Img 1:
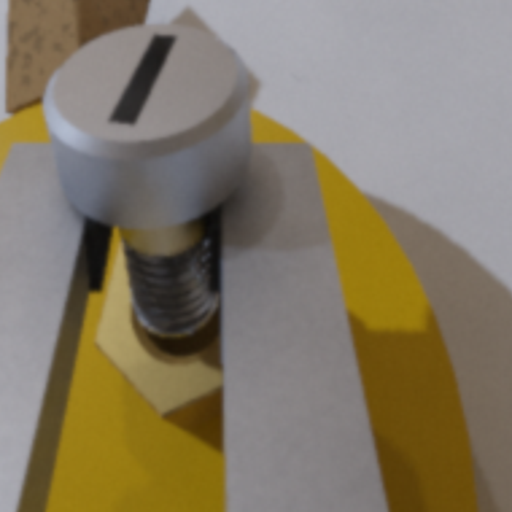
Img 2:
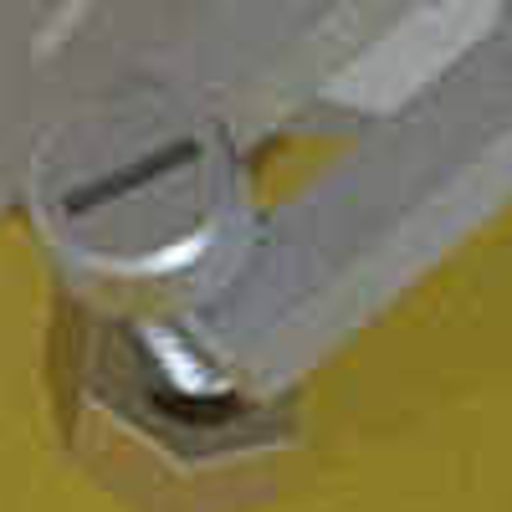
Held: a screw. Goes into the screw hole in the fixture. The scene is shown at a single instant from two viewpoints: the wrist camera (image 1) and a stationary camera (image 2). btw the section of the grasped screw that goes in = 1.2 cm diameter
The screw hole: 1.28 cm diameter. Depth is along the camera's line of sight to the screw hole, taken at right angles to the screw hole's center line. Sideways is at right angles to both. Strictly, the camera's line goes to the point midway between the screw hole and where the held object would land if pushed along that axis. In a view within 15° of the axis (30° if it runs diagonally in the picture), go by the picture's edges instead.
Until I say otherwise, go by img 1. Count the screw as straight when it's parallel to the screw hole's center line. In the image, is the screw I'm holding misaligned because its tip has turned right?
No
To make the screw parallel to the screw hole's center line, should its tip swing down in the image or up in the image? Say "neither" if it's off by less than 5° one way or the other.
up
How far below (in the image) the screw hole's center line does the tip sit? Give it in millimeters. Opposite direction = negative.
0.3
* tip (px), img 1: [176, 296]
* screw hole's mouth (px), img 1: [182, 301]
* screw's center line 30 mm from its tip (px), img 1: [152, 124]
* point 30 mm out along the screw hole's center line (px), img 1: [115, 227]
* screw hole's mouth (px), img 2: [193, 371]
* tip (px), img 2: [201, 349]
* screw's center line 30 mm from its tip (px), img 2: [145, 210]
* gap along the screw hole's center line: 3.8 mm
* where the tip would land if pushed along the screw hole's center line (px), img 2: [195, 369]
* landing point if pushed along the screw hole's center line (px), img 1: [183, 303]
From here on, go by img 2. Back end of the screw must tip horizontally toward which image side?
Right
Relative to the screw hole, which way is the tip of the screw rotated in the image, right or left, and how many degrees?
Right, 19 degrees
